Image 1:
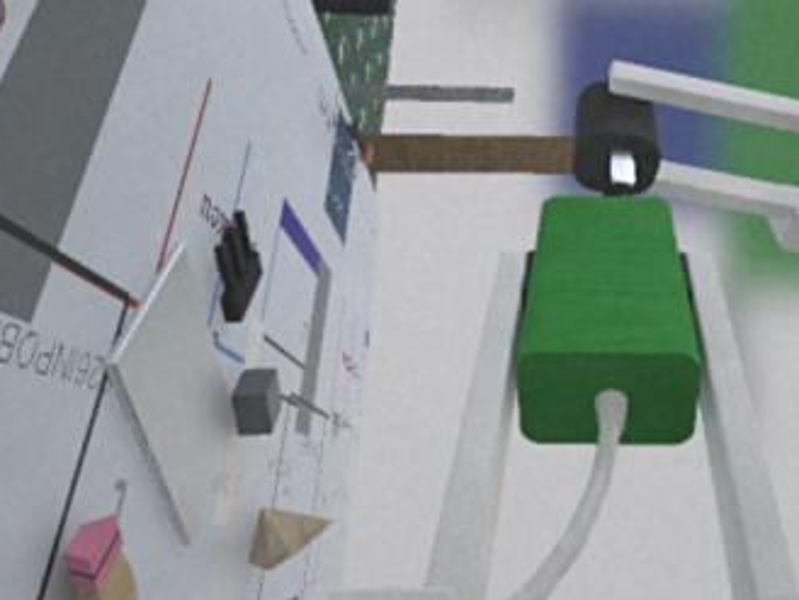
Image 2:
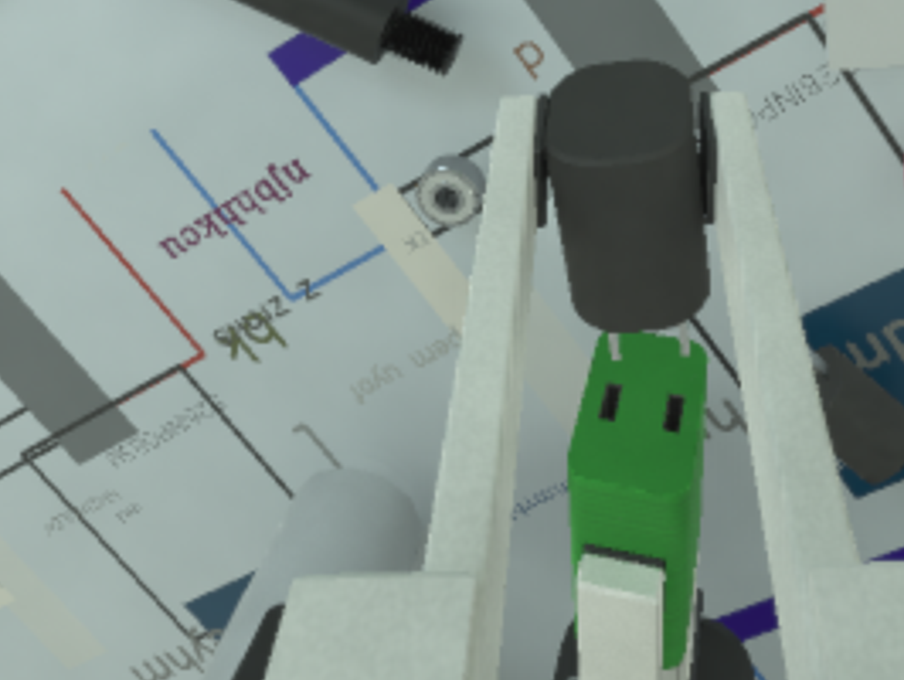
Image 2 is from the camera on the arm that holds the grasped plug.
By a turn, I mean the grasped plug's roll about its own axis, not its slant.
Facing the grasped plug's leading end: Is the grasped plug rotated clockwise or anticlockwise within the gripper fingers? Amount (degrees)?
1.8 deg anticlockwise
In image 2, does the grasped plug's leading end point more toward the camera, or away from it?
Away
